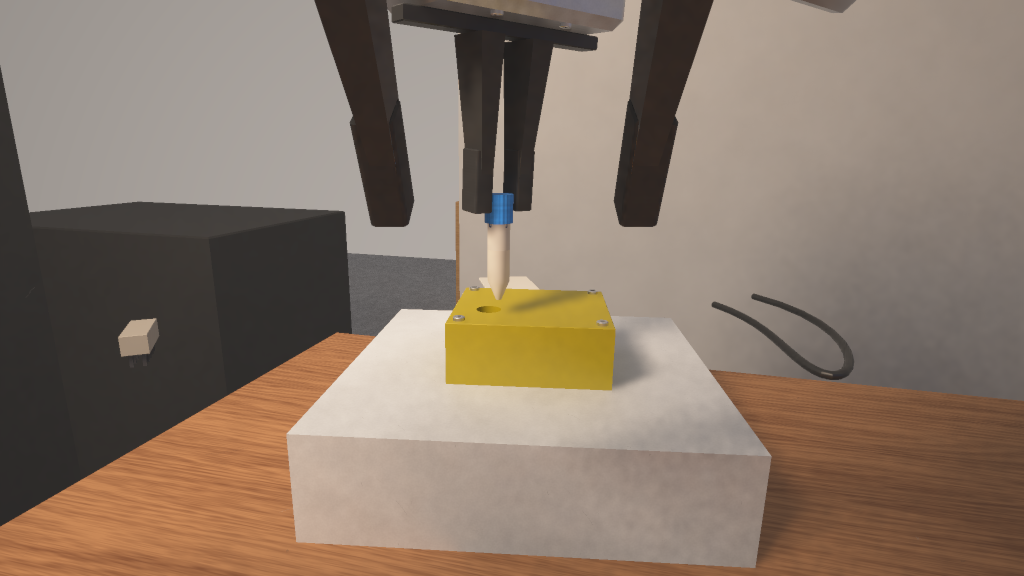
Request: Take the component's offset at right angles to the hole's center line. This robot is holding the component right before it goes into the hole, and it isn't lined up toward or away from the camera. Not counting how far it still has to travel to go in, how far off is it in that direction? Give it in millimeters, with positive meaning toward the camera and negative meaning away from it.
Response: +7 mm
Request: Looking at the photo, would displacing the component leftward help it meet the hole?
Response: Yes
